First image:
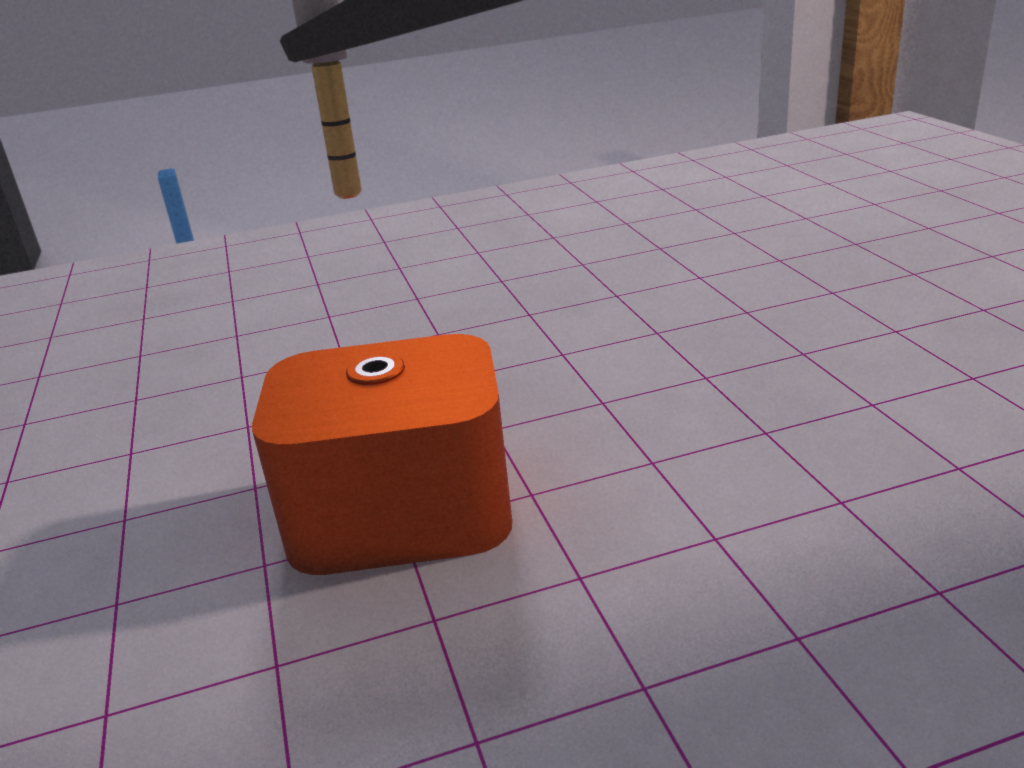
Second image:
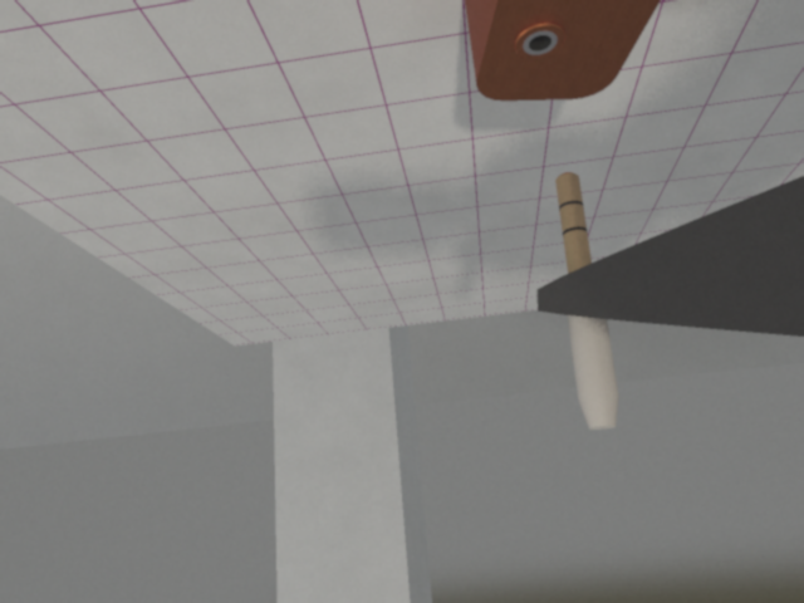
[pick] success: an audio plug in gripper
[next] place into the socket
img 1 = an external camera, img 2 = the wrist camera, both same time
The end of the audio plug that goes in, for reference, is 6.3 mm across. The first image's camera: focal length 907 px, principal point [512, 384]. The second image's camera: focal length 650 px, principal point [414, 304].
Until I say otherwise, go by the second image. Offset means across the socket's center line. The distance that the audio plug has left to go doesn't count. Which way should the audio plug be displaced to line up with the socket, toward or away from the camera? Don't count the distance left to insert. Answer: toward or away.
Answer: away
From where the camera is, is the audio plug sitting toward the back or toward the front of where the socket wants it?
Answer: front
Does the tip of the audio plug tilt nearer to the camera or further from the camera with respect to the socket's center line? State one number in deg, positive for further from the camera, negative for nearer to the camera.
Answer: +1
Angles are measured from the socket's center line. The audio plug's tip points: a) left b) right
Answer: b
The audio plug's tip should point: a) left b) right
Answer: a
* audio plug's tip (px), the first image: [348, 196]
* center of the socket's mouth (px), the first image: [374, 366]
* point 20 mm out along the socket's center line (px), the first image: [361, 294]
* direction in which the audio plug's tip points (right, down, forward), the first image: [0.08, 0.88, 0.46]
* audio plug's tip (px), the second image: [566, 176]
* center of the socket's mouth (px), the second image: [540, 43]
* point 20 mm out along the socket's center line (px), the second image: [550, 100]
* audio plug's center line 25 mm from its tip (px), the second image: [578, 261]
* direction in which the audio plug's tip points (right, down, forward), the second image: [-0.05, -0.94, 0.33]
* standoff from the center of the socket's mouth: 45 mm
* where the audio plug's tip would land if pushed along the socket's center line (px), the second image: [541, 40]
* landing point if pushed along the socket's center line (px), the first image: [379, 366]
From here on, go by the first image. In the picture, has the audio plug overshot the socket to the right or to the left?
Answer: It has overshot to the right.
